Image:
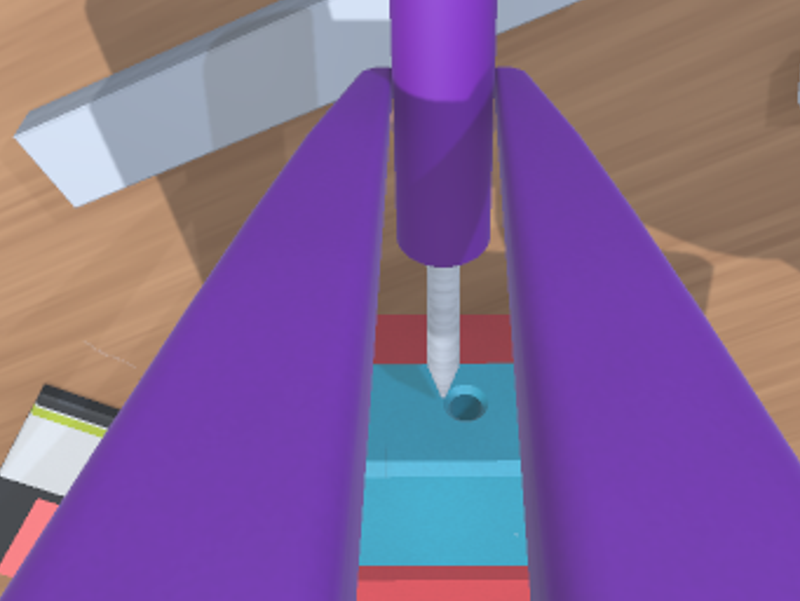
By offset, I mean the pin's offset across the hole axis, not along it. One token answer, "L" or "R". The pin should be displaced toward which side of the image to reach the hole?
R
